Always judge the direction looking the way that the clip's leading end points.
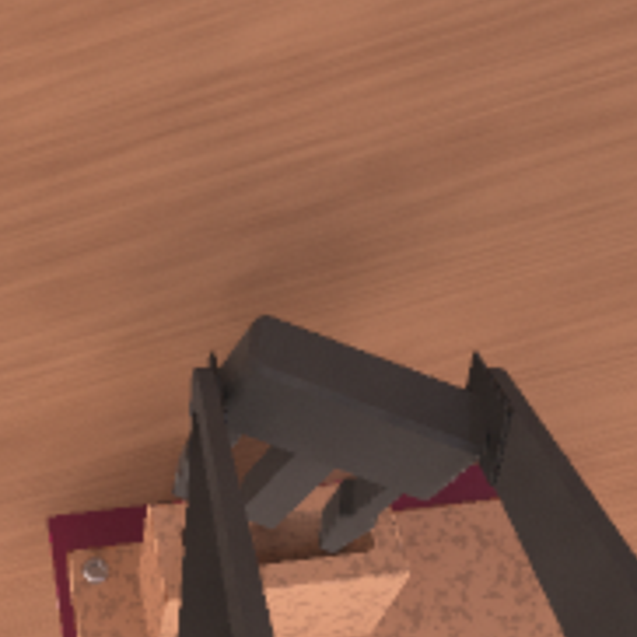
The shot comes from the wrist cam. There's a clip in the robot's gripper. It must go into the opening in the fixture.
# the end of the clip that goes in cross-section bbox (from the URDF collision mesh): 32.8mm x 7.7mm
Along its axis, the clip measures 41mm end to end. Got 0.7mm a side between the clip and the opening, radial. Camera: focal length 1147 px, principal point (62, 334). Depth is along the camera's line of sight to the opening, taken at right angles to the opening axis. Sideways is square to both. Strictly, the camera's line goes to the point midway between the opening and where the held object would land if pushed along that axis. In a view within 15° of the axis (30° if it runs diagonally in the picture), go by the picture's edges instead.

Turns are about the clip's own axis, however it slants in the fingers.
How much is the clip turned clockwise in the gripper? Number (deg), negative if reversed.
14

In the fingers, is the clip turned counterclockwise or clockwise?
clockwise
